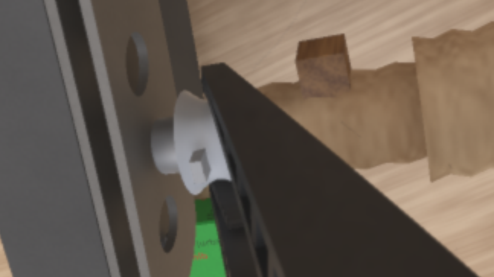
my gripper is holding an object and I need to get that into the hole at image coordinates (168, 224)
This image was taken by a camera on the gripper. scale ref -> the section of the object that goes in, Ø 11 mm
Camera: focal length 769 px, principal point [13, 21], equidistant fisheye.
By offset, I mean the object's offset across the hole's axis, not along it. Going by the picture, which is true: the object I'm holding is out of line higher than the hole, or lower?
higher

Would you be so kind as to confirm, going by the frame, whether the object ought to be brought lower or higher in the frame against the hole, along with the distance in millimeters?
Lower, 15.7 mm

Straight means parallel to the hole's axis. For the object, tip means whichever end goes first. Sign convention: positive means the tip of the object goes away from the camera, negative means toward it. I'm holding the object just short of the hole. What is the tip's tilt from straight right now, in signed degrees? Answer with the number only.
2

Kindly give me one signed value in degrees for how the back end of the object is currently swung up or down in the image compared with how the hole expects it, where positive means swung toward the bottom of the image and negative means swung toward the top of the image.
-6°

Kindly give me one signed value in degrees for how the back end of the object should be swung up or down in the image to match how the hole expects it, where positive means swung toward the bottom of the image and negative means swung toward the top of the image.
+6°

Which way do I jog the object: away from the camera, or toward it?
away

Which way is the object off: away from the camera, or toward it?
toward

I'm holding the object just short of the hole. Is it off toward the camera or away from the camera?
It's off toward the camera.
